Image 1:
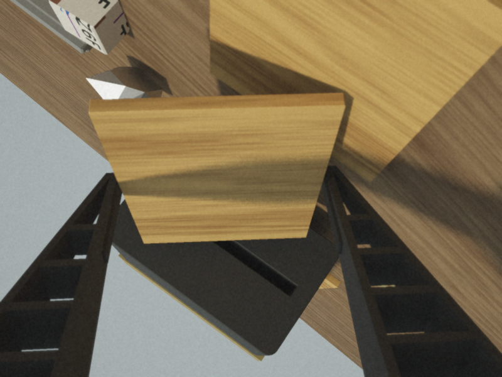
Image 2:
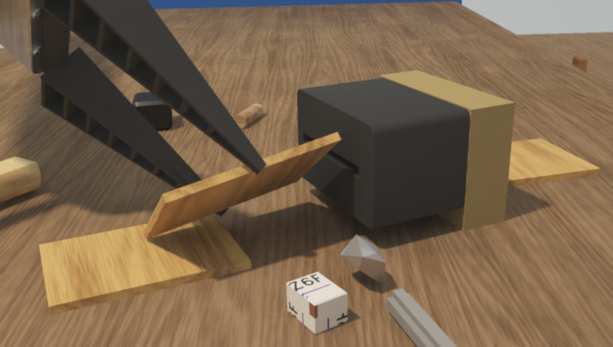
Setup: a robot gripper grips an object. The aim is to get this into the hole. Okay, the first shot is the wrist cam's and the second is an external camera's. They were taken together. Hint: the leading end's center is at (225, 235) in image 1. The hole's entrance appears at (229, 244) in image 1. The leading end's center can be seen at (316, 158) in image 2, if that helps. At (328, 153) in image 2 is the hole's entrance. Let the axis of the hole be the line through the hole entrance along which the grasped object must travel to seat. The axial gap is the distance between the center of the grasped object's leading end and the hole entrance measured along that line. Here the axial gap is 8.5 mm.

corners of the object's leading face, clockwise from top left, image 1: (144, 233), (304, 227), (305, 237), (144, 243)
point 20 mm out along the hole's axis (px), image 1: (230, 234)
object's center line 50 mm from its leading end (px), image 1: (222, 175)
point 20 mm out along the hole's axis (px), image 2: (293, 159)
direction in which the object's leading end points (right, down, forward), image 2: [0.84, -0.32, 0.44]
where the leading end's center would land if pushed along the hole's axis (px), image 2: (330, 156)
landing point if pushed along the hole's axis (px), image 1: (225, 240)
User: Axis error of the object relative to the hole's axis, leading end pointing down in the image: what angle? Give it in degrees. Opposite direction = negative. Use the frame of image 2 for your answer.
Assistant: -9
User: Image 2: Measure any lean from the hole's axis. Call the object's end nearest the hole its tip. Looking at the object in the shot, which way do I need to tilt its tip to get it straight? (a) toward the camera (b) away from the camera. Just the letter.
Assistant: a
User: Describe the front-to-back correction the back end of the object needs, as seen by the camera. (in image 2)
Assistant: Leaning away from the camera
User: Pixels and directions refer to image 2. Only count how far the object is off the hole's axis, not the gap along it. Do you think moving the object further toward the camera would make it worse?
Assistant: Yes
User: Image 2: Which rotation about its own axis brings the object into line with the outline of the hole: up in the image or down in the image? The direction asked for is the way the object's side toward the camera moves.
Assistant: down
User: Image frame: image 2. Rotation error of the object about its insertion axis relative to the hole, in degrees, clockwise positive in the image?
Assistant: -38
